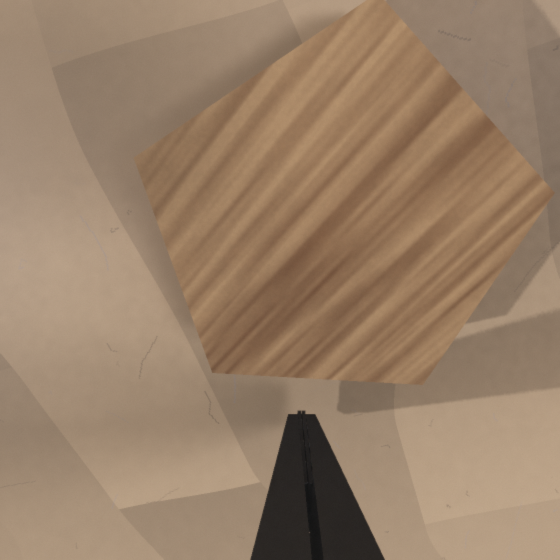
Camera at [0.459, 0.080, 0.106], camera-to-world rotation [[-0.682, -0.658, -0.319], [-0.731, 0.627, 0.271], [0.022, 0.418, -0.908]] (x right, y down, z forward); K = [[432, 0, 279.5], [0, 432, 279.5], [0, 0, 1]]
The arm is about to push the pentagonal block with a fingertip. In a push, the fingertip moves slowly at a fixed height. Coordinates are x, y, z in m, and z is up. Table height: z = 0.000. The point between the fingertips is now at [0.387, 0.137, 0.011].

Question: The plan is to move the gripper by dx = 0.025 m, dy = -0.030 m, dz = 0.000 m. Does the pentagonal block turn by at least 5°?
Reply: No.

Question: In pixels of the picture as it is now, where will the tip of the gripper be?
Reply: [321, 312]

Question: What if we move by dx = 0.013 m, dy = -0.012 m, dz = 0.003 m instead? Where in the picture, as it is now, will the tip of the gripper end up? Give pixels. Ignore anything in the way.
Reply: [300, 388]
